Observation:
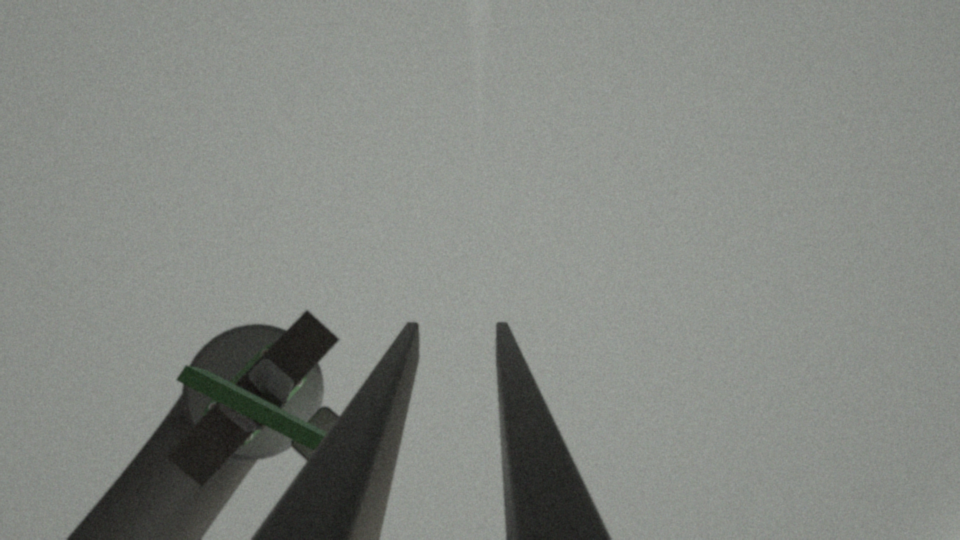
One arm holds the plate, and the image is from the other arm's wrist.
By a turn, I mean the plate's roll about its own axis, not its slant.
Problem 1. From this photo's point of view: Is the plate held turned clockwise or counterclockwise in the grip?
Counterclockwise
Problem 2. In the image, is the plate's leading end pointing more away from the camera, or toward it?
Toward
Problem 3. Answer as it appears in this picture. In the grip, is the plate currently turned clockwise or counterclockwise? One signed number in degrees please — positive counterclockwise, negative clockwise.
13
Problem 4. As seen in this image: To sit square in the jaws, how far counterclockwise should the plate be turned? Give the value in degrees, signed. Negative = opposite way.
-13
